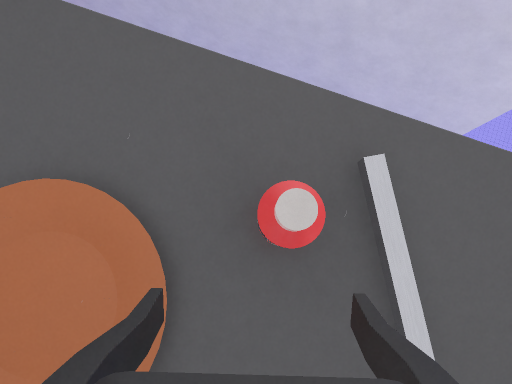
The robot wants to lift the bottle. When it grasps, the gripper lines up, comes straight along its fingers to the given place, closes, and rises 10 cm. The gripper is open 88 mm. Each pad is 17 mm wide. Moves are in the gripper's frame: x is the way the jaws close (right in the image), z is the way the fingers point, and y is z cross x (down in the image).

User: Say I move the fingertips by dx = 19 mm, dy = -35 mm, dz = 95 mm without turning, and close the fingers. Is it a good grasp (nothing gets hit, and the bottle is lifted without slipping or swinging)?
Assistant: Yes

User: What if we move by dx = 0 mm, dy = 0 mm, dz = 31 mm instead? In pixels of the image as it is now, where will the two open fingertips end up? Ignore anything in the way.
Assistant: (179, 275) and (337, 279)

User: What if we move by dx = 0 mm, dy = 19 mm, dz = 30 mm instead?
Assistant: (179, 307) and (335, 311)

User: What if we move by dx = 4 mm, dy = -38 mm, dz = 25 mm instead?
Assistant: (182, 213) and (352, 217)

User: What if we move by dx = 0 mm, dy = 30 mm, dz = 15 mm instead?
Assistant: (173, 341) and (340, 346)

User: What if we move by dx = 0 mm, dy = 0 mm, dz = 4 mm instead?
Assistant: (166, 299) and (349, 304)

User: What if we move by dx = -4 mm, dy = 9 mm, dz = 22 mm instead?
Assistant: (167, 297) and (331, 301)

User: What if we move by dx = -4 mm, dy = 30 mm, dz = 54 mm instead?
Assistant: (182, 302) and (320, 306)
